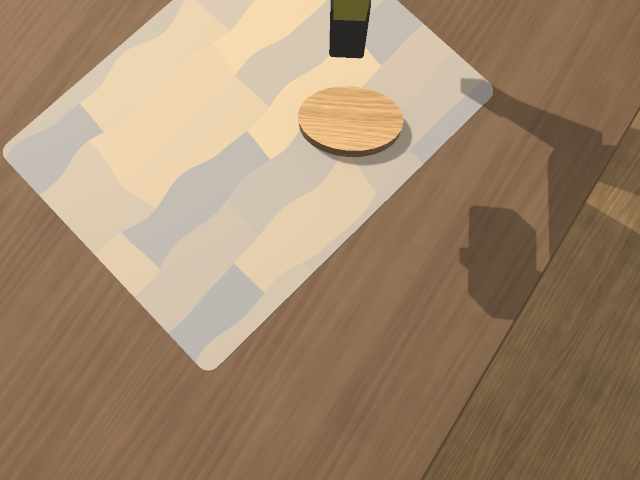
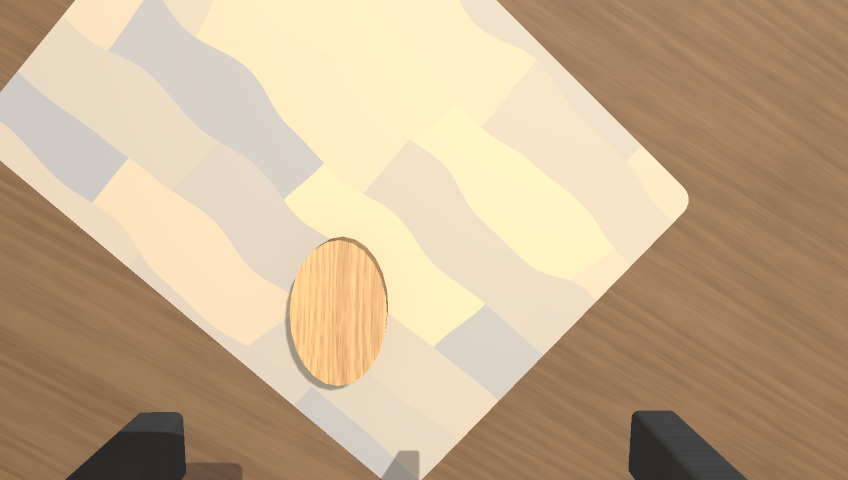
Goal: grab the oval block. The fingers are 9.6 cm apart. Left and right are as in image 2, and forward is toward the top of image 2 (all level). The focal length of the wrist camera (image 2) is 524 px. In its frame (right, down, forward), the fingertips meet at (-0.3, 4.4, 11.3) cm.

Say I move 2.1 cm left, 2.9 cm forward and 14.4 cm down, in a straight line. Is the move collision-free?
No

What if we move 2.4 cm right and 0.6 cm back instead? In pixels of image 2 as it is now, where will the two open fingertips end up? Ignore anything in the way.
(298, 469) and (734, 466)

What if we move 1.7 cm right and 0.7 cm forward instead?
(265, 412) and (708, 410)

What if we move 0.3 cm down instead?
(192, 436) and (622, 434)

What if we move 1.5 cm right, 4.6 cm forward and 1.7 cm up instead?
(214, 241) and (764, 243)
